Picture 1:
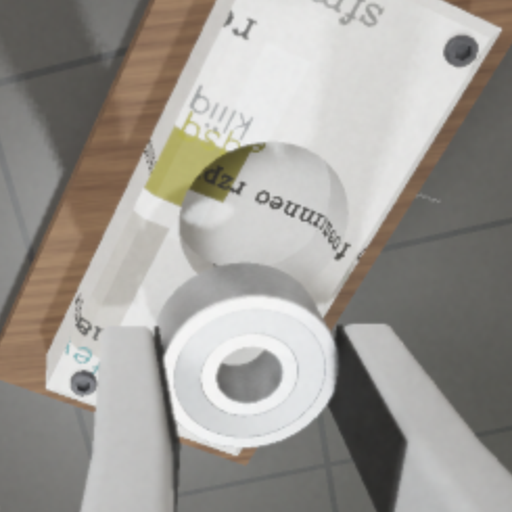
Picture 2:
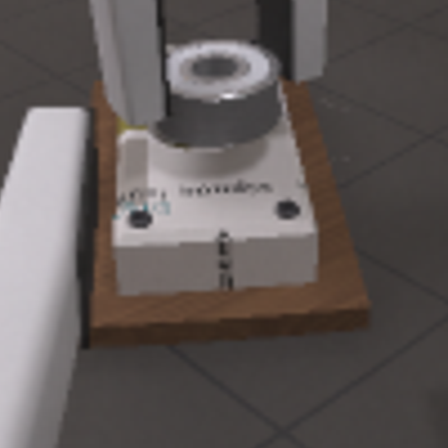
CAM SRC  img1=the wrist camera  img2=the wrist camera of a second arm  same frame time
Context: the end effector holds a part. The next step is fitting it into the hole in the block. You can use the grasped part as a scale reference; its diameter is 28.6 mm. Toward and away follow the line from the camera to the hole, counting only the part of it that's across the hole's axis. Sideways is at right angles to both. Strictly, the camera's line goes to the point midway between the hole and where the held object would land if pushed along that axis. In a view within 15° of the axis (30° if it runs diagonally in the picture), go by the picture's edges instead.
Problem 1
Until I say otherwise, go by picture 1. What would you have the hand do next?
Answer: Shift the part 11.6 mm right and 13.2 mm closer to the camera. Then push it straight in.
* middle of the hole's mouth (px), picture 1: [263, 222]
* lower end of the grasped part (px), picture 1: [236, 337]
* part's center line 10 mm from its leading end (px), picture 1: [247, 369]
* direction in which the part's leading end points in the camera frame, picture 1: [-0.01, -0.42, 0.91]
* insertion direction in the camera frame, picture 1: [-0.01, -0.42, 0.91]
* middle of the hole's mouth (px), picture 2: [206, 119]
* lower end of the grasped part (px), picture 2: [217, 114]
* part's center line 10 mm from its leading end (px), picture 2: [215, 74]
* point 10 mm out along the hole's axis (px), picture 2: [204, 82]
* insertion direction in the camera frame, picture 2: [0.06, 0.92, 0.40]
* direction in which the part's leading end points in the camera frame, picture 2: [0.06, 0.92, 0.40]
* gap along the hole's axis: 10.6 mm
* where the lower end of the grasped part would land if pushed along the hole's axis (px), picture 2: [218, 155]
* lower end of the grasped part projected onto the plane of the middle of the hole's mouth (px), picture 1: [226, 307]
